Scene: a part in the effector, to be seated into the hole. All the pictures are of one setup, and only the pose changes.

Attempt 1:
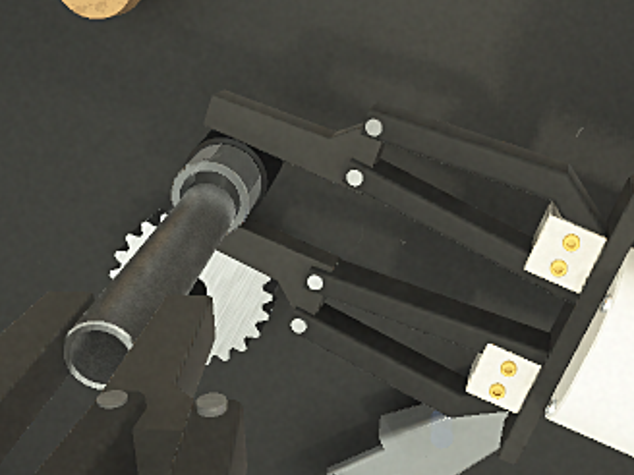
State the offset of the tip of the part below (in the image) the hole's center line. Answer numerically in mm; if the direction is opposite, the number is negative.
1.9

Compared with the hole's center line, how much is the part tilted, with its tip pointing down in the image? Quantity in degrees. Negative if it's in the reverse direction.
0.0

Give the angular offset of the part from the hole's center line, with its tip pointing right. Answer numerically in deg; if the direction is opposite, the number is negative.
0.0
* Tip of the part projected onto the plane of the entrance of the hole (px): (210, 206)
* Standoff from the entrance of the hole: 2.1 mm

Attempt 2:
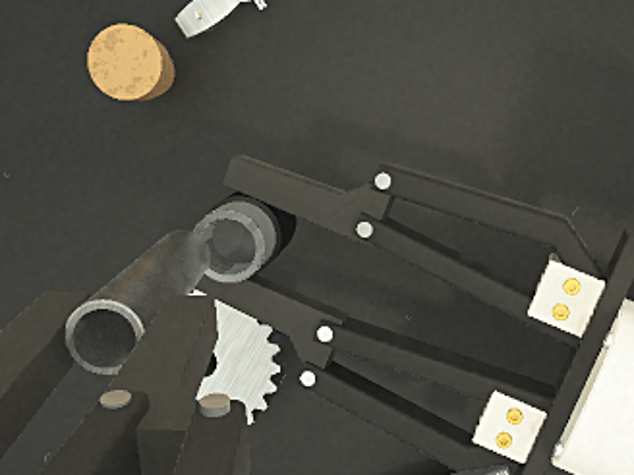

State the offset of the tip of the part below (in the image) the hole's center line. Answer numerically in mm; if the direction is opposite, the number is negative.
0.4

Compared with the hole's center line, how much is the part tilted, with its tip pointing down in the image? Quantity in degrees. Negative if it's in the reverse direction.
0.6

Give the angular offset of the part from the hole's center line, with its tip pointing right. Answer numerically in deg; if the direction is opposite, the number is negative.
-5.7
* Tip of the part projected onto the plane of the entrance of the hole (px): (193, 248)
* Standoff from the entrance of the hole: 10.3 mm
